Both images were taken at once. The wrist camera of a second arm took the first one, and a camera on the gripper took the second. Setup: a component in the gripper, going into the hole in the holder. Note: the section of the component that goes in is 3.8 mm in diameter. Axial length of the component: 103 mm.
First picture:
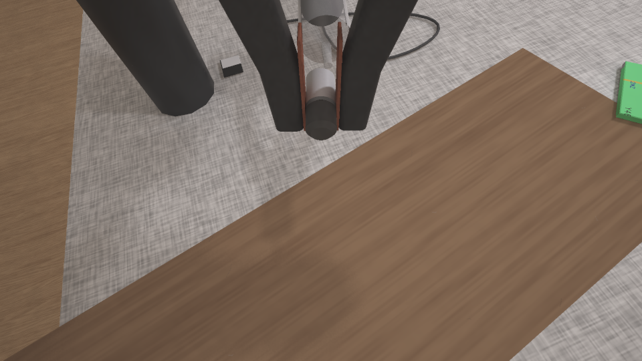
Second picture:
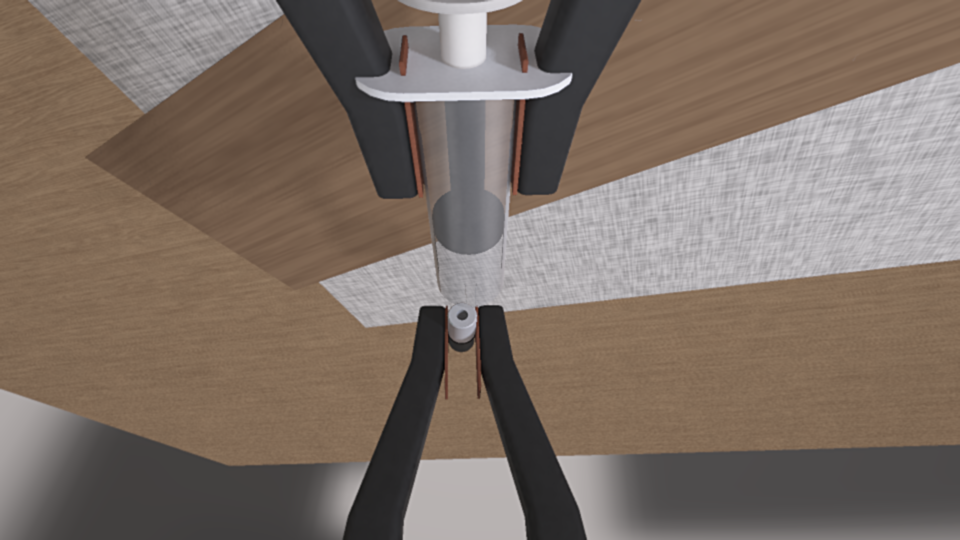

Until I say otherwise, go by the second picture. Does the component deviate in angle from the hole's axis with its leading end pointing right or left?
Right

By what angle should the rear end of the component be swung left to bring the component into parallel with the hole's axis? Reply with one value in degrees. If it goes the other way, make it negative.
-3

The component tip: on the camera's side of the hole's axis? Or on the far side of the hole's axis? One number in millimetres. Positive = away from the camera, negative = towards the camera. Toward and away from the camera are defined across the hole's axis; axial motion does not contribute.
1.0

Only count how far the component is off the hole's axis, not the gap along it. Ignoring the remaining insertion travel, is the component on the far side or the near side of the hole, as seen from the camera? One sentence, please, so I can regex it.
It is on the far side.

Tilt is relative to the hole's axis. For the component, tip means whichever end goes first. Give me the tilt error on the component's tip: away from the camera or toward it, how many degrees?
Toward the camera, 4°

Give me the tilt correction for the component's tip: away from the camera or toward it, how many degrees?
Away from the camera, 4°
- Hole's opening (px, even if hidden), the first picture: [320, 78]
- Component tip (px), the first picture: [328, 65]
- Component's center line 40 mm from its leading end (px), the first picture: [321, 5]
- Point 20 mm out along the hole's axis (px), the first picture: [319, 39]
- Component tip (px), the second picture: [471, 303]
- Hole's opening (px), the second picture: [462, 314]
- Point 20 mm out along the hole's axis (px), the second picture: [463, 287]
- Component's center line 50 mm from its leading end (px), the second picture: [468, 199]
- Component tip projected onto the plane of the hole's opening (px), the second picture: [470, 312]
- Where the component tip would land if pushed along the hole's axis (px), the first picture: [328, 79]

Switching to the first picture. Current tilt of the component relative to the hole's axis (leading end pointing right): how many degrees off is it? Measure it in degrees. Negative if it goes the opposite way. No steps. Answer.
3
